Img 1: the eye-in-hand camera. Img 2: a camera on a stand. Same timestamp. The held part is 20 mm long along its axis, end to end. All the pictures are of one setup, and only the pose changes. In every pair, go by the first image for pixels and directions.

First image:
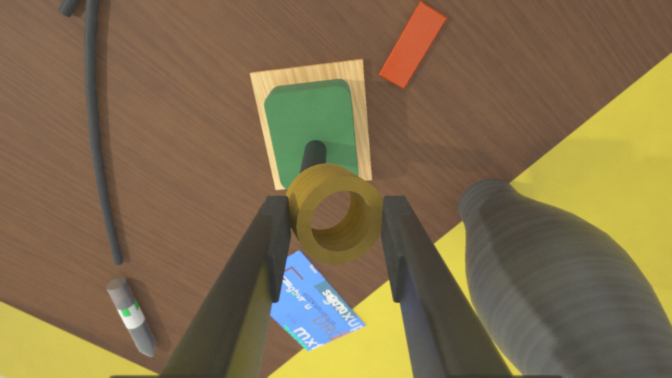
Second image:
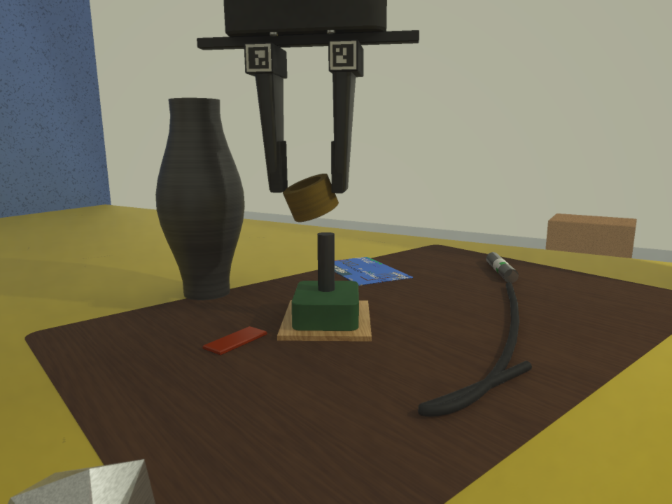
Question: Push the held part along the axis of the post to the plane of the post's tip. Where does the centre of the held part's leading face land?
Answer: [325, 185]

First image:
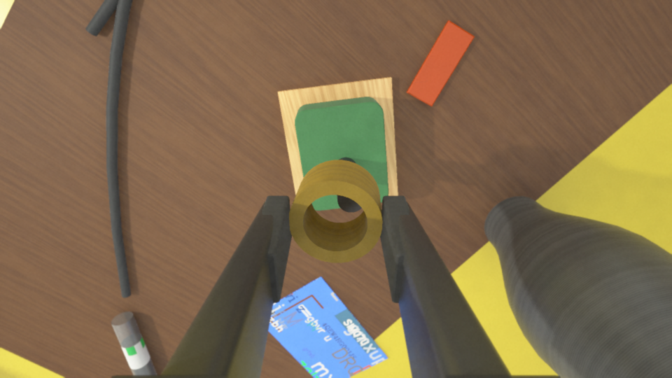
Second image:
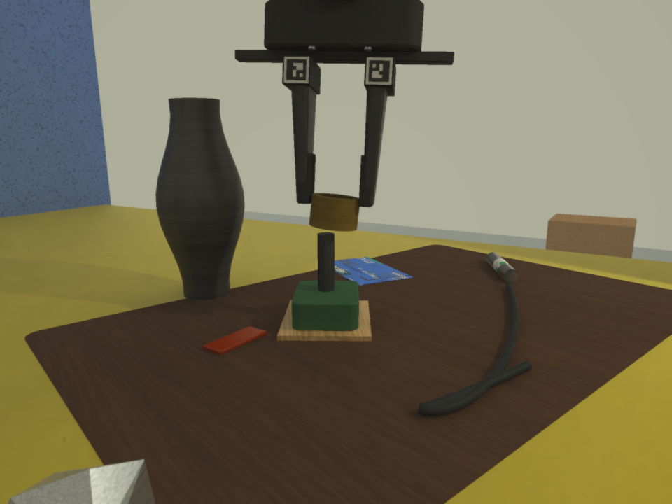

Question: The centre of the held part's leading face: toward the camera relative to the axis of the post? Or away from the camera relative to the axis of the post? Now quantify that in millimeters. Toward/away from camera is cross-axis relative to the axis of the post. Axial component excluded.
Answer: toward, 4.1 mm

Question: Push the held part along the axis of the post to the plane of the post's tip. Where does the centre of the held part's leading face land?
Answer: [338, 192]

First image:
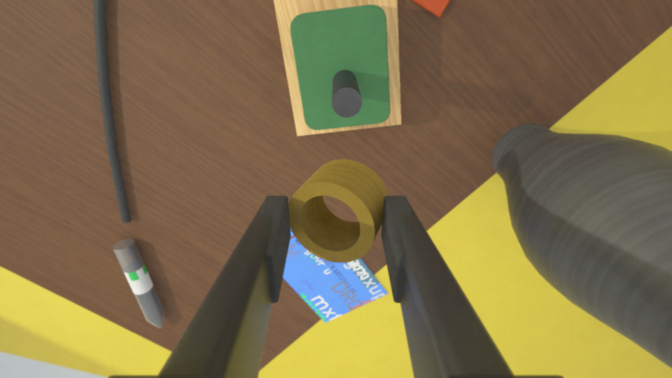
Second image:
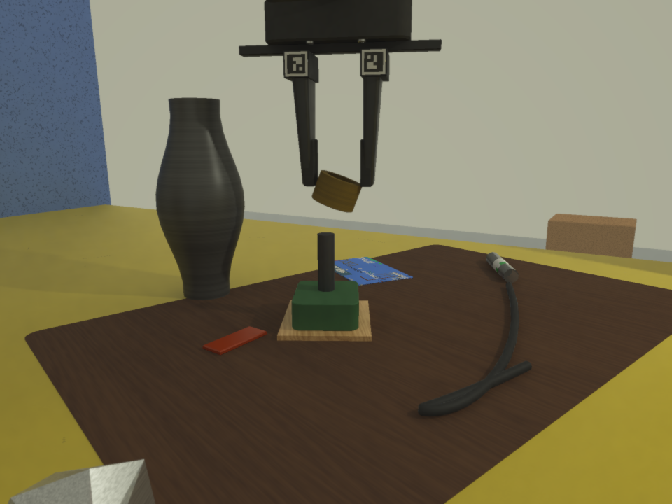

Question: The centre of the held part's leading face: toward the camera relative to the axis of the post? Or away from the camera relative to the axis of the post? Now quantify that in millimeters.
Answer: away, 32.0 mm

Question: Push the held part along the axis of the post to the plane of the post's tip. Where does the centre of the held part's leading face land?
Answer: [347, 179]

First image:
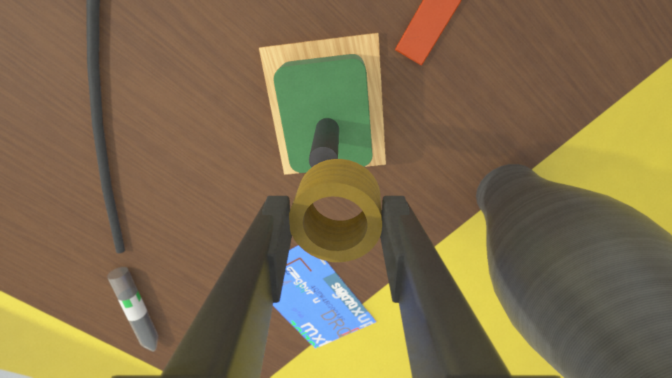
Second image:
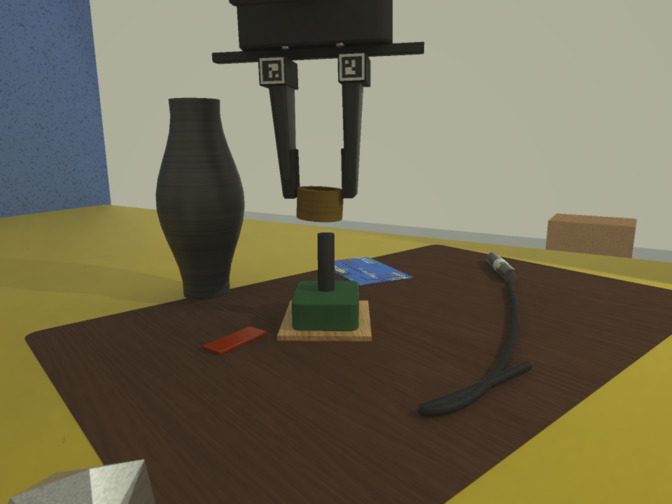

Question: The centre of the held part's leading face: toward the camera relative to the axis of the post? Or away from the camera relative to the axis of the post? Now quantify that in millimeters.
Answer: away, 10.7 mm

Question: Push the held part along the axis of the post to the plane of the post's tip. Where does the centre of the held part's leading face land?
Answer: [339, 186]

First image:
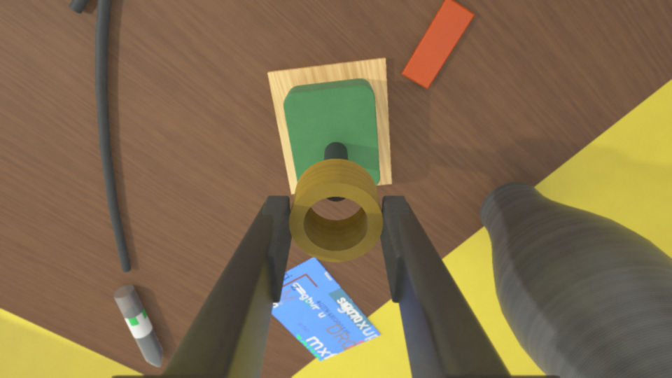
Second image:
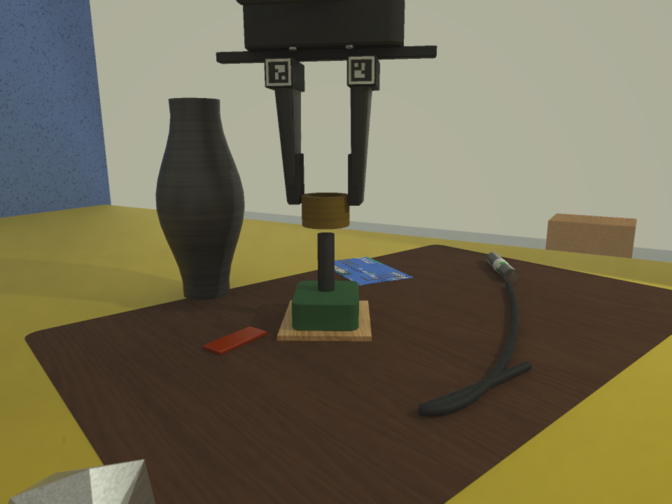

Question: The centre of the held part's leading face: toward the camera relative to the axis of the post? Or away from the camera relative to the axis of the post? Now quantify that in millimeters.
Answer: 0.0 mm

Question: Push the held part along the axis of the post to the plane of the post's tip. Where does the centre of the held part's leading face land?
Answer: [336, 189]

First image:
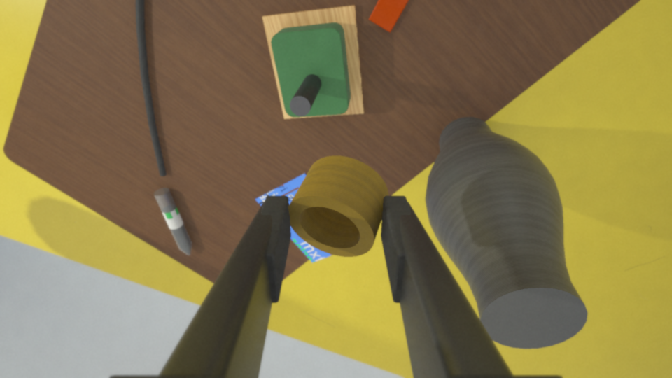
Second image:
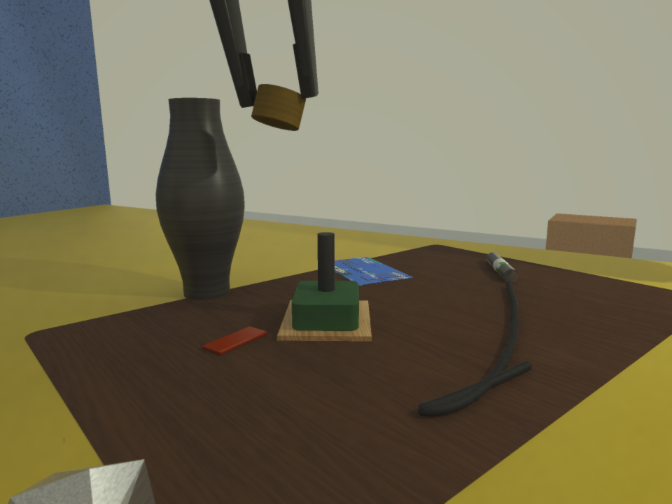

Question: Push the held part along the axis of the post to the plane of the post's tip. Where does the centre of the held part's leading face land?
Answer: [360, 113]
